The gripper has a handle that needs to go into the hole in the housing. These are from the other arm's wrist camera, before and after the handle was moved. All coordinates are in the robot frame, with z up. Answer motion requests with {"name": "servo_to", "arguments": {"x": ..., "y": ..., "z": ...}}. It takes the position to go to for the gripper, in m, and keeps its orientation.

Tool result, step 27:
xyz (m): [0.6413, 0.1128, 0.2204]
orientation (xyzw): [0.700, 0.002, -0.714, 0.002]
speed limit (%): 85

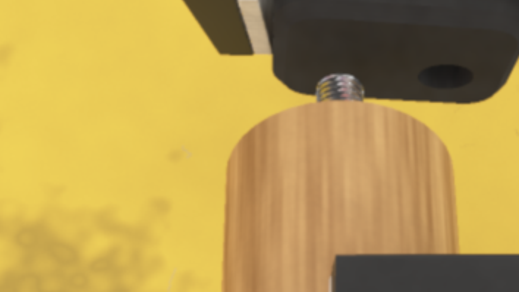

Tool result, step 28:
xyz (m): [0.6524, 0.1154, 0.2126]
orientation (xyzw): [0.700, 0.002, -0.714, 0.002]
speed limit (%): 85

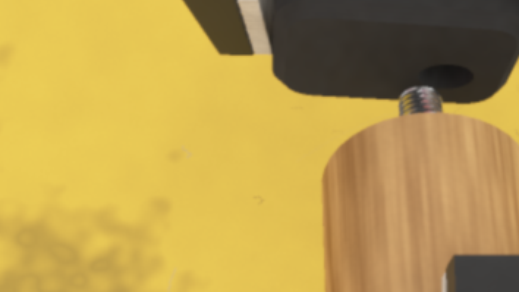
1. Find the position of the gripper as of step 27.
[0.6413, 0.1128, 0.2204]
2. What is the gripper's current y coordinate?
0.1154
